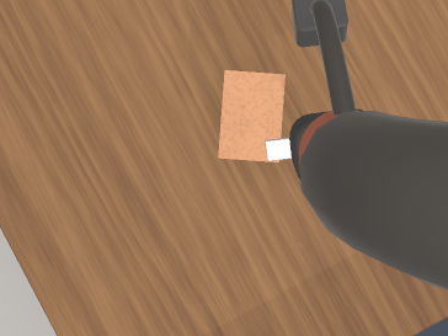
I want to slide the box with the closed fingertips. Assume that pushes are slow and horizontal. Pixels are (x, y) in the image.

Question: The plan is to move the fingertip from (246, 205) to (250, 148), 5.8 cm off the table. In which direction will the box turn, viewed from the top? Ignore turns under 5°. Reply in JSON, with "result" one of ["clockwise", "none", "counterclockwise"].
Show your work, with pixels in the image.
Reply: In the image, it goes mostly up.
The center of mass is at (252, 118).
The push's line passes through the center of mass.
Pushing up, through the center of mass, slides it with almost no turn.
Answer: {"result": "none"}
